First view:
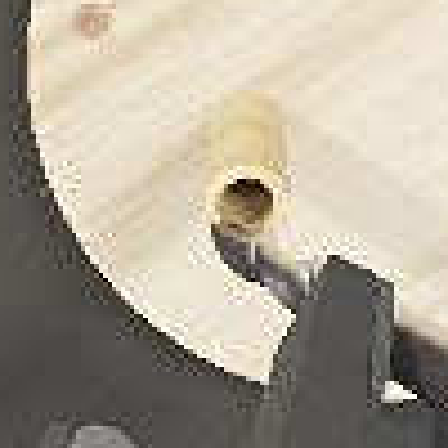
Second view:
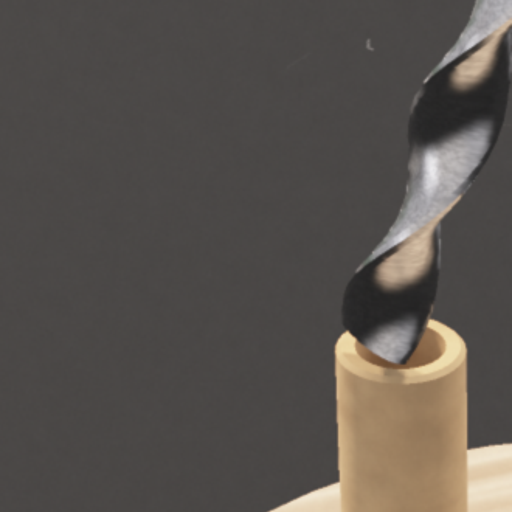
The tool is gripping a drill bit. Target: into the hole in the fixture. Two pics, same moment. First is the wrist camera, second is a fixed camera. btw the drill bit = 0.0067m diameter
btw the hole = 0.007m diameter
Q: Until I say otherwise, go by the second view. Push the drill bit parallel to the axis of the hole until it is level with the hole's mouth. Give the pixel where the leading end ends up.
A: [374, 364]
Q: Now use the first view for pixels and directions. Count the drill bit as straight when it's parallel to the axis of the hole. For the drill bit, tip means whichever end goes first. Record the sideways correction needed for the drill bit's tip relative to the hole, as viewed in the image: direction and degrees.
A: Right, 18°
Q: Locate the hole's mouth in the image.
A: [246, 206]
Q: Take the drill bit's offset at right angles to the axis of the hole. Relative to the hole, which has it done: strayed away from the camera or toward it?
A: away
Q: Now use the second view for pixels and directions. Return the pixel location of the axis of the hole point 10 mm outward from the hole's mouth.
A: [397, 233]
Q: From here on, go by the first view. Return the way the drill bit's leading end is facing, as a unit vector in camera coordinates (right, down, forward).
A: [-0.46, -0.08, 0.89]
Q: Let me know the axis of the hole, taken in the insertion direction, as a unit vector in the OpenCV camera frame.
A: [-0.16, -0.16, 0.97]
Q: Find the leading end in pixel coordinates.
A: [233, 237]
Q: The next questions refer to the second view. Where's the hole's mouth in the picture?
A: [400, 345]
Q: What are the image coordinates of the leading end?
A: [374, 340]
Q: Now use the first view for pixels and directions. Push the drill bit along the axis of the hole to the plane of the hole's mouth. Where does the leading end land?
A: [234, 232]
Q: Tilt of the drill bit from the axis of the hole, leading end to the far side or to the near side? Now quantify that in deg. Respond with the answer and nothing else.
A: far side, 5 degrees
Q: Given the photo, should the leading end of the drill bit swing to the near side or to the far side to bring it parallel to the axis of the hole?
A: near side
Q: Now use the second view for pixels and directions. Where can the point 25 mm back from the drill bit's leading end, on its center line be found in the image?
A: [477, 59]
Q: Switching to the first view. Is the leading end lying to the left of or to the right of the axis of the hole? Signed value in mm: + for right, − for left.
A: -1
